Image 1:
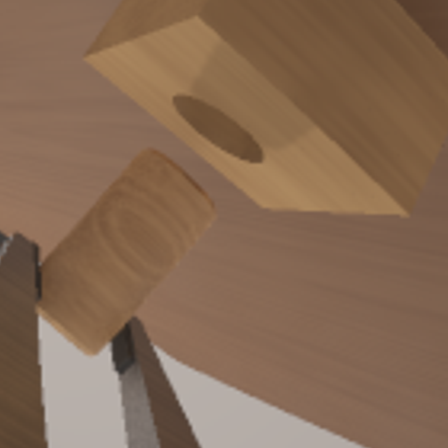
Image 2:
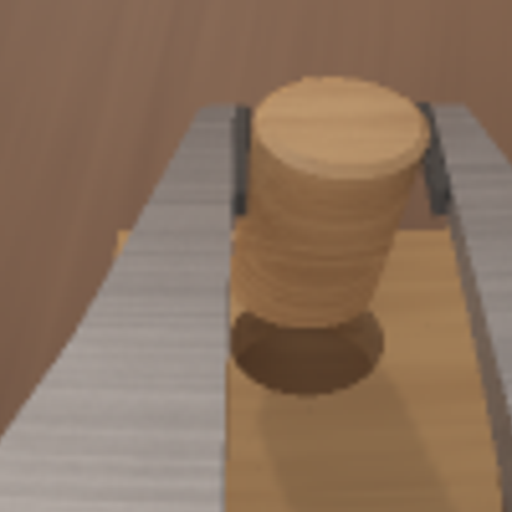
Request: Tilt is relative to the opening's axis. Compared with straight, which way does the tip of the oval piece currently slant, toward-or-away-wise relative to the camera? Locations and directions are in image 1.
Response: Toward the camera

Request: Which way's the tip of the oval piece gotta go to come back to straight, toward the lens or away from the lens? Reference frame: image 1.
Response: Away

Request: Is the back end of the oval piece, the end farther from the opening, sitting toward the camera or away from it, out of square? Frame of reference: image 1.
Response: Away from it

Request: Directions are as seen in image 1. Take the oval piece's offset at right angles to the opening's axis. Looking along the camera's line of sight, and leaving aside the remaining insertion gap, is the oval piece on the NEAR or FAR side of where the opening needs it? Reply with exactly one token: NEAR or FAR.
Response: FAR

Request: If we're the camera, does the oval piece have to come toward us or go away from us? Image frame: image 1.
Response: toward us

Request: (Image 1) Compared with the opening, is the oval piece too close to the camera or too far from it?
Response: Too far

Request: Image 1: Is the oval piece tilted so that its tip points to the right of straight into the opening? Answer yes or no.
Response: yes
